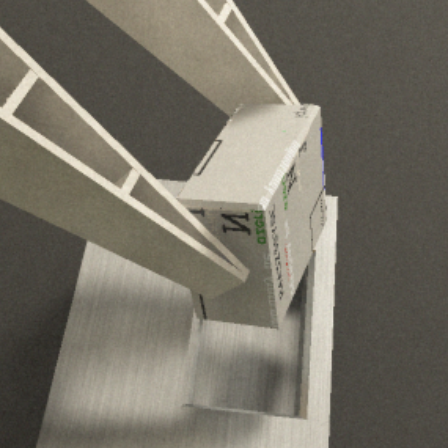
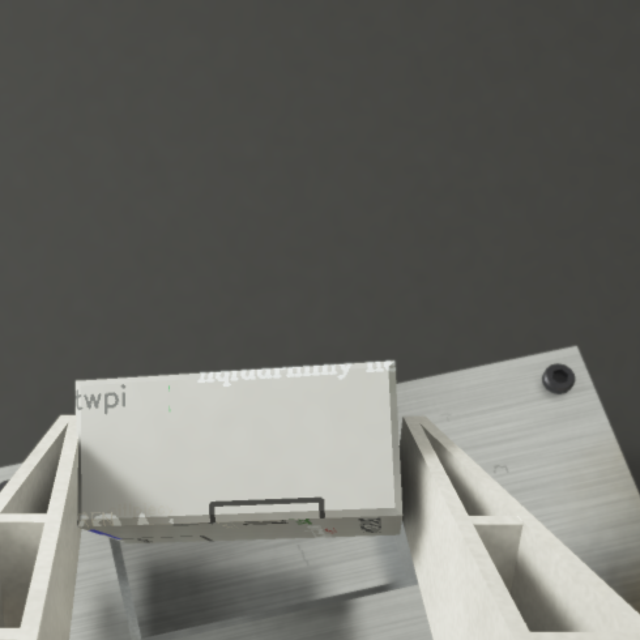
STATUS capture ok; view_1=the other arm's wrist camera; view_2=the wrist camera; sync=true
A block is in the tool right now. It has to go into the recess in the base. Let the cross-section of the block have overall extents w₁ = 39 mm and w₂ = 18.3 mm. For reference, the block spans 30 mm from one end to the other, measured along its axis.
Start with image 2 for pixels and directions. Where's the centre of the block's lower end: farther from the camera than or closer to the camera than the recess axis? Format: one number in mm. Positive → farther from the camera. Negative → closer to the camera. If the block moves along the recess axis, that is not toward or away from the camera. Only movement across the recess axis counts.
0.5
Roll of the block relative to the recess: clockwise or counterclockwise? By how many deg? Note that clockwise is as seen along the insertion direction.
Clockwise, 13°
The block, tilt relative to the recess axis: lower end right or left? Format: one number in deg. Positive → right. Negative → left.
7
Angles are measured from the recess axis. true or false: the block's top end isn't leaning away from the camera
true
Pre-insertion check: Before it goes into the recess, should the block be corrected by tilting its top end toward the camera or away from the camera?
Its top end should be tilted 17° away from the camera.
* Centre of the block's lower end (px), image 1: [265, 269]
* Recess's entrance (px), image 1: [252, 323]
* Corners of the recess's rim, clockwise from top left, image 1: [209, 244], [309, 254], [300, 412], [187, 400]
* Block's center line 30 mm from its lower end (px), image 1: [250, 149]
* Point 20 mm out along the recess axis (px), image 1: [258, 272]
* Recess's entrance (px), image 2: [266, 526]
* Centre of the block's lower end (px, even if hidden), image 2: [259, 477]
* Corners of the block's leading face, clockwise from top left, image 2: [133, 427], [387, 413], [393, 529], [134, 538]
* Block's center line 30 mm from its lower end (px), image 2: [232, 444]
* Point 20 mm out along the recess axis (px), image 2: [276, 479]
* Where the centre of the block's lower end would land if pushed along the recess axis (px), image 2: [251, 520]
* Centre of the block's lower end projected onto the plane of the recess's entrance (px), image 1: [258, 316]
